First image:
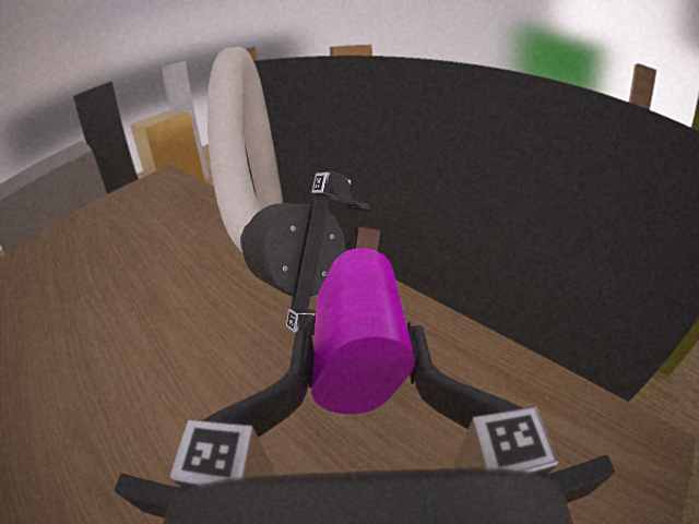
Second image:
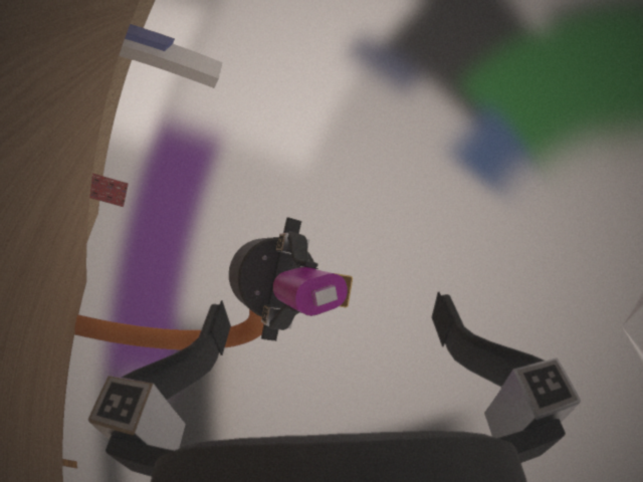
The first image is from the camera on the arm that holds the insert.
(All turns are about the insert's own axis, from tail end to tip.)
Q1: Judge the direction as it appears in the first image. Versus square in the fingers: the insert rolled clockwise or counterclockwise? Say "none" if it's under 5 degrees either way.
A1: Clockwise
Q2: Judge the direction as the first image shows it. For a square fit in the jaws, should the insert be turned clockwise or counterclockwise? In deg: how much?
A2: Counterclockwise, 26.0 degrees
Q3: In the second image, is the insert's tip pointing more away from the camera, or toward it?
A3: Toward
